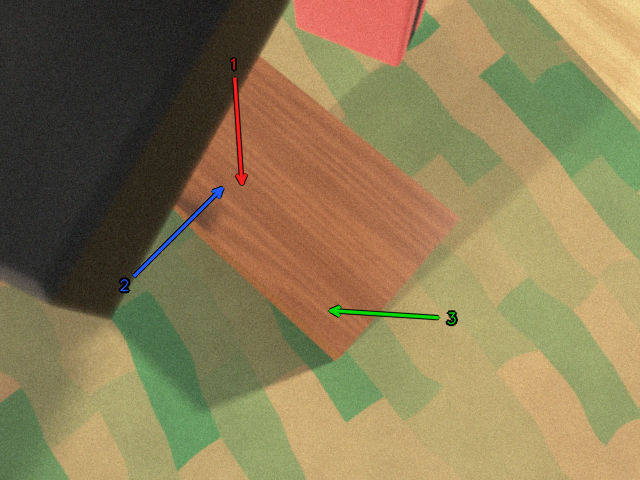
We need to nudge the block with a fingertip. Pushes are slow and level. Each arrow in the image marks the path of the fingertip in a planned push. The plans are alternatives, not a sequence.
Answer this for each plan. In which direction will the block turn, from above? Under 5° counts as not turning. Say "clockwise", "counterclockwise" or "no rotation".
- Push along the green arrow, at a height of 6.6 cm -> clockwise
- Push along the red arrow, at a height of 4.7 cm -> counterclockwise
